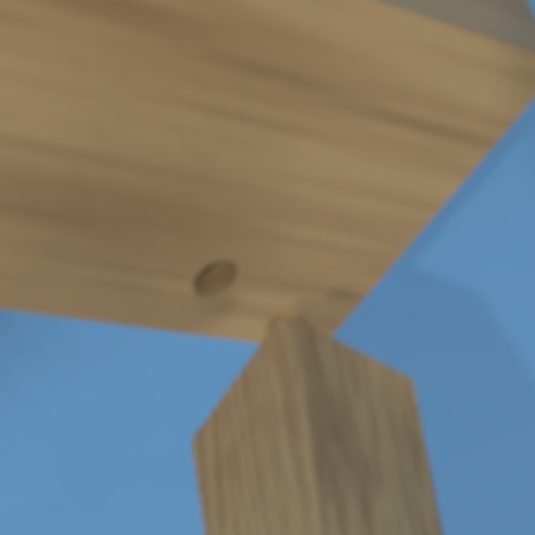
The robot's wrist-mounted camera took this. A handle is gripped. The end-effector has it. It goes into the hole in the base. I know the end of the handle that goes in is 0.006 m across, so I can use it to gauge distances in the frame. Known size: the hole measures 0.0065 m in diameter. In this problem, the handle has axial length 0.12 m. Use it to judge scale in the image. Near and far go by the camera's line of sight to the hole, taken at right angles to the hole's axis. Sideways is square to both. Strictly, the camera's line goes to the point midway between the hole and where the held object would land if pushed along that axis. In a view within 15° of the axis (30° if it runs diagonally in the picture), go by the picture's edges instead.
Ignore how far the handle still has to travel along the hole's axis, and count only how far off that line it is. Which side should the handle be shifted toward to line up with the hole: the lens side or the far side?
the lens side
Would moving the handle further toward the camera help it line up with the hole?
Yes
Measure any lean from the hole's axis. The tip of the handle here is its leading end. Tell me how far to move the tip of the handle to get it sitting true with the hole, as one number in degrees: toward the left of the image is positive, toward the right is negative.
6°
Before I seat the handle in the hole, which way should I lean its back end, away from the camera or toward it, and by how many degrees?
Away from the camera, by 20 degrees.
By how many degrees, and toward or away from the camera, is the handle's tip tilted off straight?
20 degrees, away from the camera.
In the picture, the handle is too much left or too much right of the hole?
Too much right
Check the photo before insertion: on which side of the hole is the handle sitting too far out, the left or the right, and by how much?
The right, 6.5 mm
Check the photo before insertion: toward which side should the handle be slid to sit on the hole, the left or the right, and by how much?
The left, 6.5 mm
